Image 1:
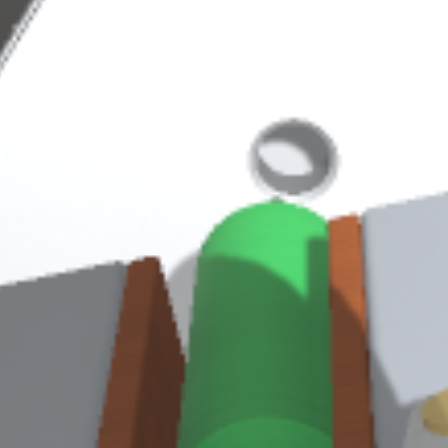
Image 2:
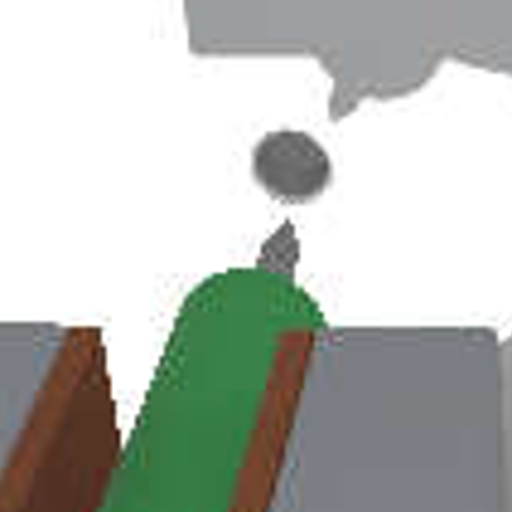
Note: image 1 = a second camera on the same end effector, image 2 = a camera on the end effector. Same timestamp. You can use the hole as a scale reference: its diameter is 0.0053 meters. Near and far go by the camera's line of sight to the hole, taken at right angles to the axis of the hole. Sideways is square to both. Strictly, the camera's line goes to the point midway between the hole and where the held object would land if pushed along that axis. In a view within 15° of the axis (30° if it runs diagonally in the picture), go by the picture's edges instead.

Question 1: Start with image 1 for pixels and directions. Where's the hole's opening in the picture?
(293, 161)

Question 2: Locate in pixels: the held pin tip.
(276, 199)

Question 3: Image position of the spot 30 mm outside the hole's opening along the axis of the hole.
(292, 314)

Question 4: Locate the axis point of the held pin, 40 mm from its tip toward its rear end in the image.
(270, 435)

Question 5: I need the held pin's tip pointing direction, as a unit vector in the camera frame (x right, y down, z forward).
[-0.01, -0.30, 0.95]

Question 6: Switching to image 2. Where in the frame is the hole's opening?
(291, 167)

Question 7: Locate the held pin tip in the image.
(290, 220)

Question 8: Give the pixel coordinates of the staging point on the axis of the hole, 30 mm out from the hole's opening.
(213, 398)

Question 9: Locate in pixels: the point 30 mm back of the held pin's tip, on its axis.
(207, 477)

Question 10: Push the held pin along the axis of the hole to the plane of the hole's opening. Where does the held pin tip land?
(307, 168)

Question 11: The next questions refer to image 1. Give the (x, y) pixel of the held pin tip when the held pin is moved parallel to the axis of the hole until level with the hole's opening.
(277, 163)

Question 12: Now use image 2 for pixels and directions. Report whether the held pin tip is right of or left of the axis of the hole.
Right
